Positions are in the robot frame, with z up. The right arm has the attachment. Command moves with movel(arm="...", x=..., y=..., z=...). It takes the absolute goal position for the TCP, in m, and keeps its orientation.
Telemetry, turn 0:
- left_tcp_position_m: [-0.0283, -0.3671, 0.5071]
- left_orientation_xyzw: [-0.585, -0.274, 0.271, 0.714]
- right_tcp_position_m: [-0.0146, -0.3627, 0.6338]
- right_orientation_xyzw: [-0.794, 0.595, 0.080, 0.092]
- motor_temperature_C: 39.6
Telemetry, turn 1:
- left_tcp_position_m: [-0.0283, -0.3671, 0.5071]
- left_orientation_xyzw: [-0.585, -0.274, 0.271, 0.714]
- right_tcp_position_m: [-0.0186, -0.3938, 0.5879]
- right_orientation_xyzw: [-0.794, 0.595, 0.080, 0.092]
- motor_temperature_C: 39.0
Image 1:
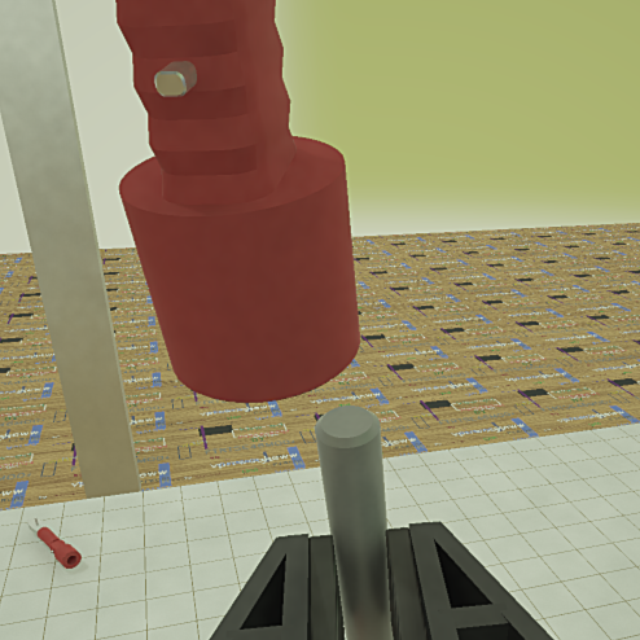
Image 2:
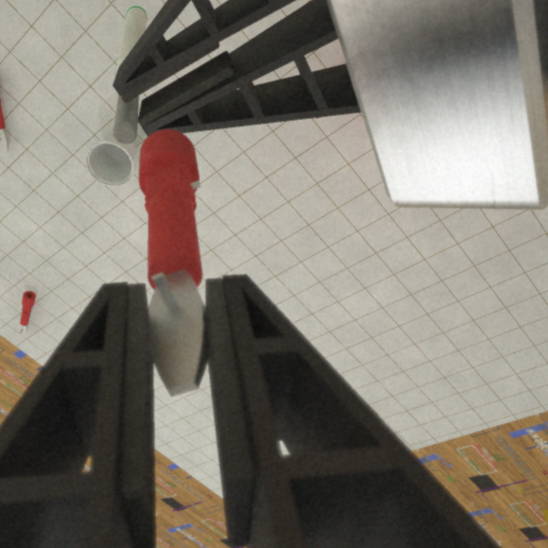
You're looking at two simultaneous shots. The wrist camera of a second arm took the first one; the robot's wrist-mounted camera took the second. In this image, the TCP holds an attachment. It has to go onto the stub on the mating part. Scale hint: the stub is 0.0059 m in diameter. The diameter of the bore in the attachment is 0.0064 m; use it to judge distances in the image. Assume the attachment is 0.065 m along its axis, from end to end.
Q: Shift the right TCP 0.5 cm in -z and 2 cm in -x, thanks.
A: movel(arm="right", x=-0.0386, y=-0.3938, z=0.5829)
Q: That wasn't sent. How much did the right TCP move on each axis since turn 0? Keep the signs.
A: [-0.0040, -0.0311, -0.0459]
